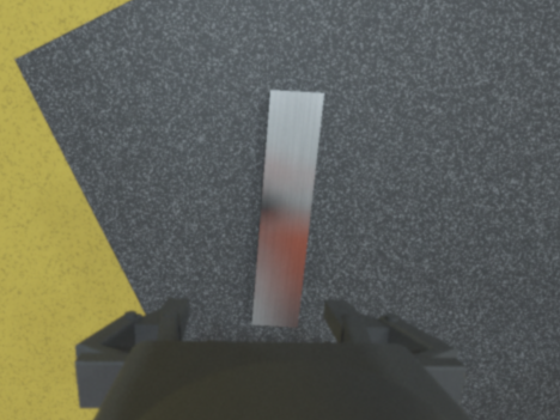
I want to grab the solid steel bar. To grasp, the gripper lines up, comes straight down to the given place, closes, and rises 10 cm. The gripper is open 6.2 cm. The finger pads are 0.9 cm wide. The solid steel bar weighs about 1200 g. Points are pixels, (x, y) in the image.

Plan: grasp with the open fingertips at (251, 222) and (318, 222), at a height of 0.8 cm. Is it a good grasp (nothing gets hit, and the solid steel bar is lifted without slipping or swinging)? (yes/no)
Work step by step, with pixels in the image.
Way in: clear.
The fingers overlap it by 0.9 cm from their tips.
Width at the pads: 4.4 cm
Once gripped, the pads press on it head-on.
Weight: about 1200 g
Center of mass: (284, 216), 0.6 cm horizontally from the middle of where it's gripped
The pads can hold that.
Answer: yes
